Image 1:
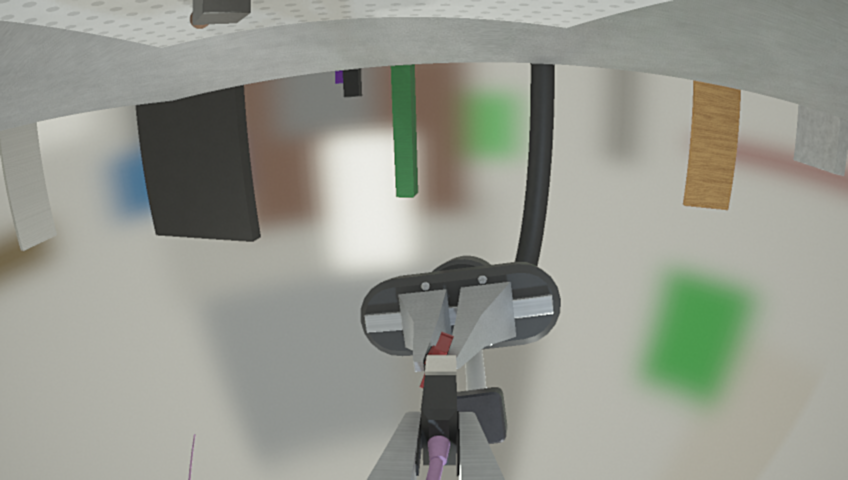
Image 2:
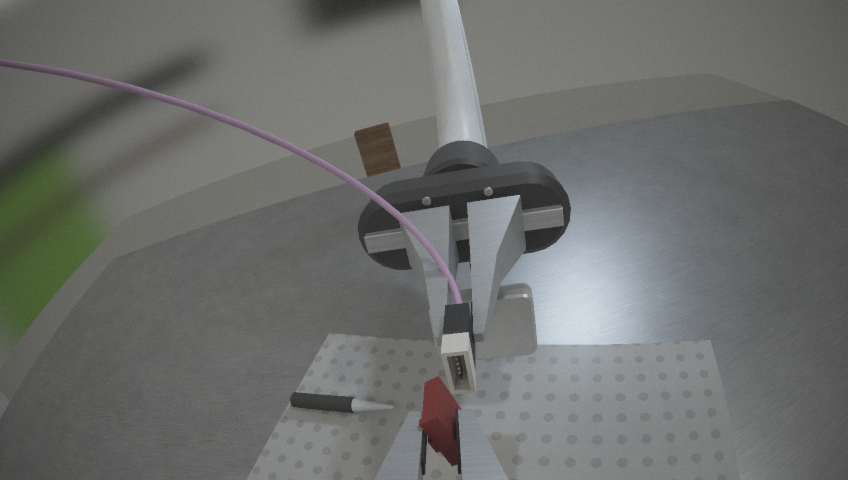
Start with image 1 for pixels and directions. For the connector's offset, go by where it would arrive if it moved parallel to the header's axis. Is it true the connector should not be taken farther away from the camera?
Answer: Yes
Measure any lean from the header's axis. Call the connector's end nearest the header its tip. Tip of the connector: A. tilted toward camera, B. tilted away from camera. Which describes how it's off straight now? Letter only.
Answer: A
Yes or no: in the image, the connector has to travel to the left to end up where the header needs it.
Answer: No
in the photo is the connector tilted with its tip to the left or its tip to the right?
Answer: left
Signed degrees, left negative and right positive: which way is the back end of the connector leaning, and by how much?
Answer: +7°
